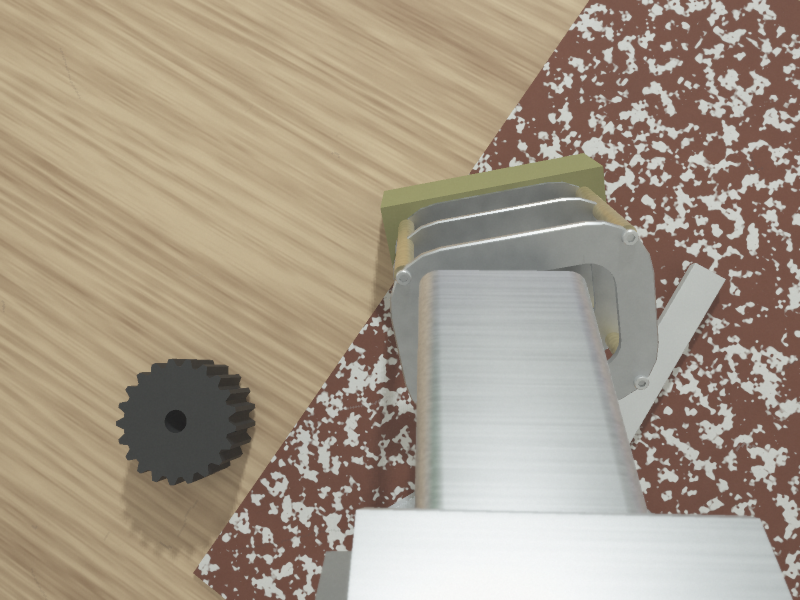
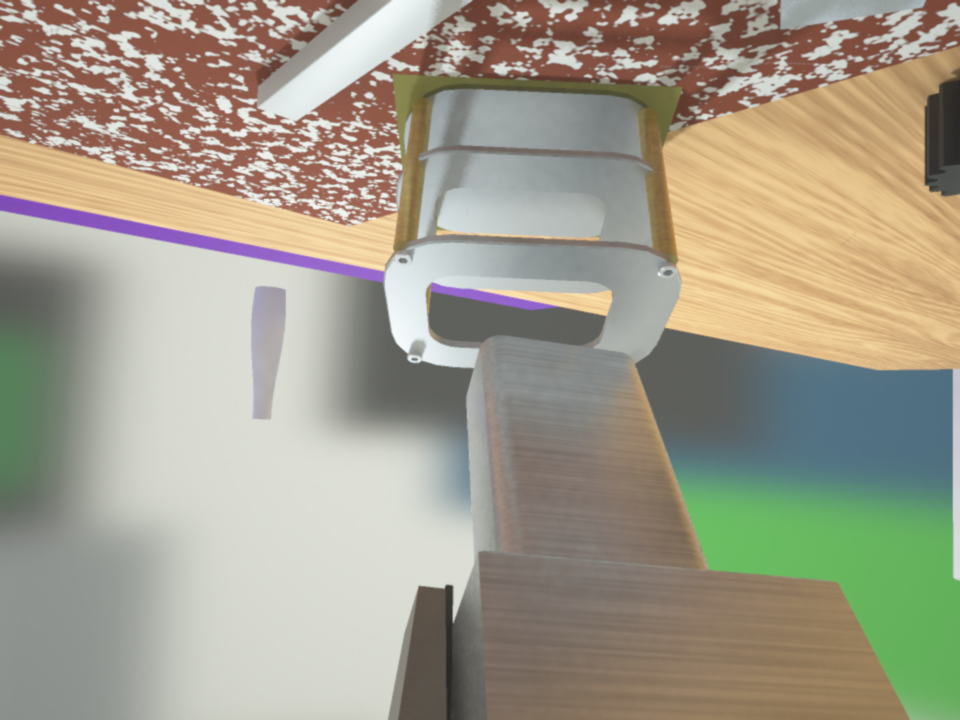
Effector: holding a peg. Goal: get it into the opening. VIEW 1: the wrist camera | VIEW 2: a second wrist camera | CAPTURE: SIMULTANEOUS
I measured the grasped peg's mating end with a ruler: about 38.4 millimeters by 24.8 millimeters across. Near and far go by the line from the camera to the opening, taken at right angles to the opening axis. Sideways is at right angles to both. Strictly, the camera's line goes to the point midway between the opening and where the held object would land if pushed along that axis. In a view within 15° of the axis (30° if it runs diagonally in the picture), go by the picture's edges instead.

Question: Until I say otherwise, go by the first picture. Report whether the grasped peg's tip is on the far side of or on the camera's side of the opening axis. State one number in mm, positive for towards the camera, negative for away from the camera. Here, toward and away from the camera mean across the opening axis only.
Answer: 12

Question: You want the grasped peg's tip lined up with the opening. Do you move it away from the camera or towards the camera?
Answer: away

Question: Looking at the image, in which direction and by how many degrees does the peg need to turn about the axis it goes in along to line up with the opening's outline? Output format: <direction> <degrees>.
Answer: counterclockwise 11

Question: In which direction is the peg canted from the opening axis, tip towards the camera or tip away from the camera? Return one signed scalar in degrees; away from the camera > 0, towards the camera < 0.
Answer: -19

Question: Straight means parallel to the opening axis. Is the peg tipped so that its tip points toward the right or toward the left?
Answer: Its tip points toward the right.

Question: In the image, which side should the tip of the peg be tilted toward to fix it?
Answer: Left

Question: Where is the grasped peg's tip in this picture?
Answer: x=499, y=310

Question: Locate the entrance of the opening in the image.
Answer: x=534, y=327

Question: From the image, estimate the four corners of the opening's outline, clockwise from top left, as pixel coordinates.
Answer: x=441, y=288, x=614, y=258, x=623, y=365, x=460, y=391

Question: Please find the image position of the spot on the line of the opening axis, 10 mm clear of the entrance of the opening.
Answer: x=540, y=343

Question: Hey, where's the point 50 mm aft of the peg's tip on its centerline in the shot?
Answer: x=520, y=495

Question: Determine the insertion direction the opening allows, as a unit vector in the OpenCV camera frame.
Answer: [0.02, -0.36, 0.93]

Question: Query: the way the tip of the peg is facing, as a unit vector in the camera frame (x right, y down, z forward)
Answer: [0.03, -0.66, 0.75]

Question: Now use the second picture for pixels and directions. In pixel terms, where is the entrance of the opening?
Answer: x=517, y=317

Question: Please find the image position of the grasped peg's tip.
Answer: x=549, y=383

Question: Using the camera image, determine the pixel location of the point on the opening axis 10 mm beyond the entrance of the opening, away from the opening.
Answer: x=516, y=352

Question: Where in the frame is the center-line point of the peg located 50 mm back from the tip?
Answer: x=583, y=558

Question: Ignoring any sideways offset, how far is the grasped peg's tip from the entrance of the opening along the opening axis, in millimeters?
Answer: 12 mm

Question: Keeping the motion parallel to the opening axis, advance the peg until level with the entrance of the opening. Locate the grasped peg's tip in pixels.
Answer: x=548, y=343

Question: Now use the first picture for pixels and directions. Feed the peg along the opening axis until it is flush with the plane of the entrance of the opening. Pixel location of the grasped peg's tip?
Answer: x=494, y=293

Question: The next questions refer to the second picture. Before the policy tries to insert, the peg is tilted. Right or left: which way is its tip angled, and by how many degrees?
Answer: Left, 6 degrees

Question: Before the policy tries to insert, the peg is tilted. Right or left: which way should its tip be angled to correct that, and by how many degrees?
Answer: Right, 6 degrees
